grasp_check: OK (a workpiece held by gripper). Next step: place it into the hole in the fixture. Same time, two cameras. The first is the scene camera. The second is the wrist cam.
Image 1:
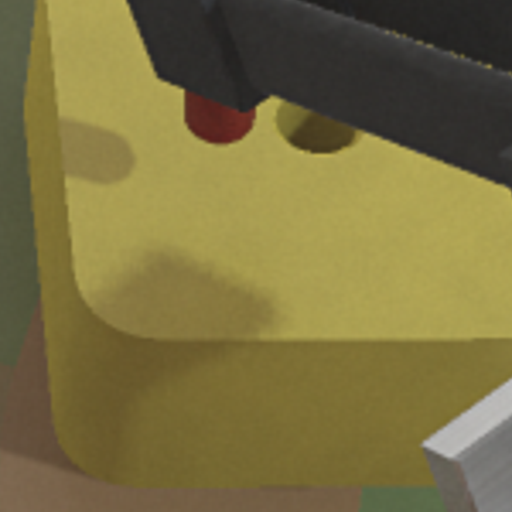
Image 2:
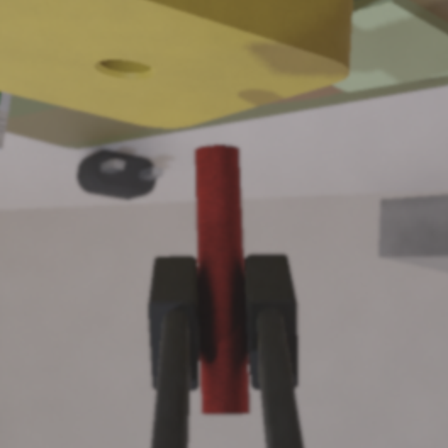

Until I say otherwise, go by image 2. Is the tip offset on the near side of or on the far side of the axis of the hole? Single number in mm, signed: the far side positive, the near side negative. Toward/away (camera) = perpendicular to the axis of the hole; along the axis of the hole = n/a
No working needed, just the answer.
-3
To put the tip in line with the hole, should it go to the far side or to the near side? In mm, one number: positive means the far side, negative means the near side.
3
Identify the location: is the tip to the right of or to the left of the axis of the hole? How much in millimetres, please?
22 mm right
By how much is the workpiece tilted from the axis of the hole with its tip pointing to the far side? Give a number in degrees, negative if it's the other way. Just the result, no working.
1
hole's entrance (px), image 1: [317, 117]
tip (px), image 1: [219, 115]
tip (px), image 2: [217, 149]
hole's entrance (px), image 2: [124, 69]
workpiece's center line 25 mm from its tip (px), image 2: [220, 265]
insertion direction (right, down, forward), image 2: [0.10, -0.96, 0.27]
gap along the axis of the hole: 17 mm
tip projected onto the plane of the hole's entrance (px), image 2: [223, 75]
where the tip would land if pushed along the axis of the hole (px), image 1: [206, 192]
